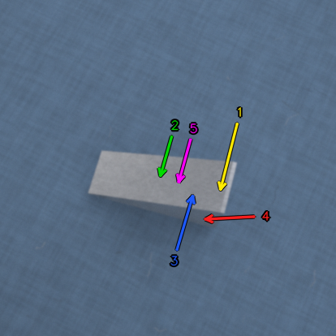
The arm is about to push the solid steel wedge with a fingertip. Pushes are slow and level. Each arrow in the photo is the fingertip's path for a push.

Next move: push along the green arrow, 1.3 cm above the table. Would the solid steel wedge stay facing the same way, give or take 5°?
No
